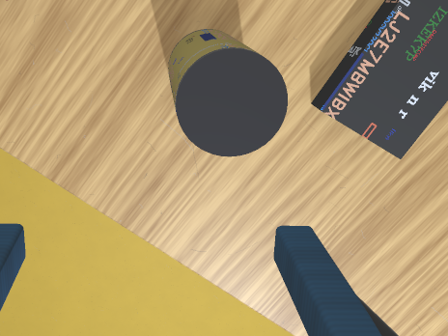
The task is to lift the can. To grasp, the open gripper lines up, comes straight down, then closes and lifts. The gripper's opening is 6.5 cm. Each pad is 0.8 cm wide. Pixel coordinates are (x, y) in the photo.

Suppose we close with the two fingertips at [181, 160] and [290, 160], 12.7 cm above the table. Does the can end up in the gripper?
No.
